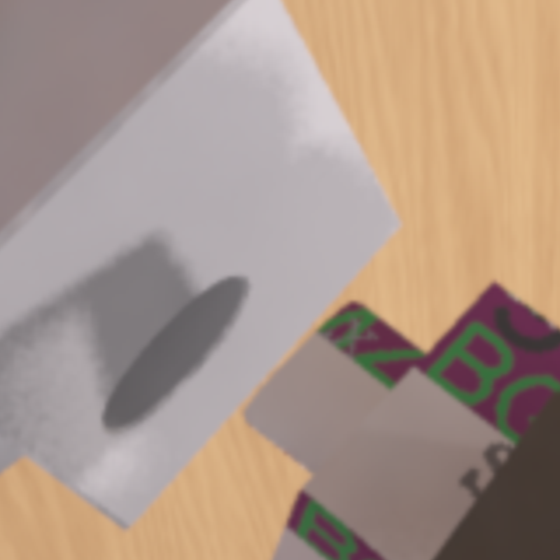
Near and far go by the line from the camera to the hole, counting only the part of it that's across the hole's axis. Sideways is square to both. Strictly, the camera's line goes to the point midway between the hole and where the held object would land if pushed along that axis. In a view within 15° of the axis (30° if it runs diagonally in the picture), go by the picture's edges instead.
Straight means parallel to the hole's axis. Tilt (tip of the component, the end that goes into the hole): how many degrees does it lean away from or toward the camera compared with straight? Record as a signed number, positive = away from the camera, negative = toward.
-20°
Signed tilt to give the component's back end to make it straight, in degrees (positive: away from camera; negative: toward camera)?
-20°
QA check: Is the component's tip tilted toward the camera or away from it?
The tip is tilted 20° toward the camera.
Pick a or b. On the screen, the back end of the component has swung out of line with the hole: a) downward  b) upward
a
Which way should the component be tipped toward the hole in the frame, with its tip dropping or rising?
dropping
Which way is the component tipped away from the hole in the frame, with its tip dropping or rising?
rising
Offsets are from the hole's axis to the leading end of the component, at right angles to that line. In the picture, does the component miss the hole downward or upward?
It misses upward in the picture.
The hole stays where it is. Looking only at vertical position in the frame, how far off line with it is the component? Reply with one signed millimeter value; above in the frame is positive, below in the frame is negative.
+5.0 mm
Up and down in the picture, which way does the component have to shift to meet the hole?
Down
